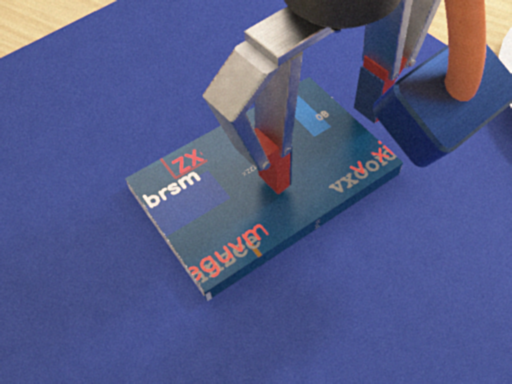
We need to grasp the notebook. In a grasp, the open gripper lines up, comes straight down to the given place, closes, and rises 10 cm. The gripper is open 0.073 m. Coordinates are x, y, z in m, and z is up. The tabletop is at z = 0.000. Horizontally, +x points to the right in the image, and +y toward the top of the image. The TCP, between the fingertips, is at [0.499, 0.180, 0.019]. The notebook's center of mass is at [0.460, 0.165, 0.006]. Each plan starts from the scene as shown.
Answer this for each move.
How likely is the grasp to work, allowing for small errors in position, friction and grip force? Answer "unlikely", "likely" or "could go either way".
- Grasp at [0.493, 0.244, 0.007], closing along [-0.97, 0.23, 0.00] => unlikely
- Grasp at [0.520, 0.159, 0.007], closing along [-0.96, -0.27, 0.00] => unlikely
